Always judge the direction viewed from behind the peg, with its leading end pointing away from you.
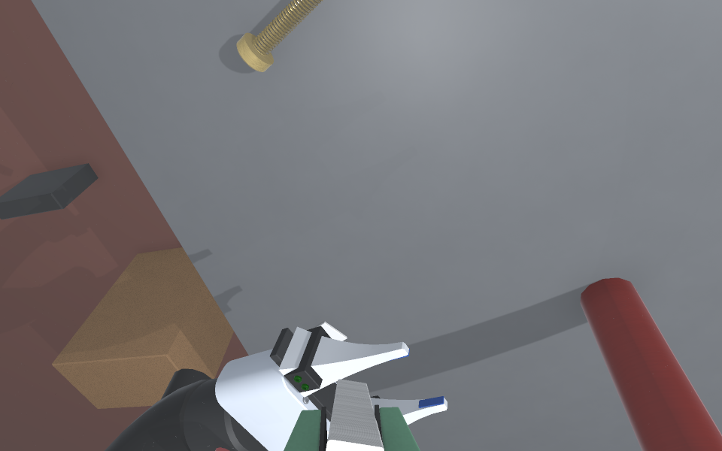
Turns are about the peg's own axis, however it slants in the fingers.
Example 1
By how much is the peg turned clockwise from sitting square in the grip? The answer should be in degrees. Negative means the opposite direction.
10
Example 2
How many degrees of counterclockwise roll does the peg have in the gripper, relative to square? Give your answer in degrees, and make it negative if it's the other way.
-10
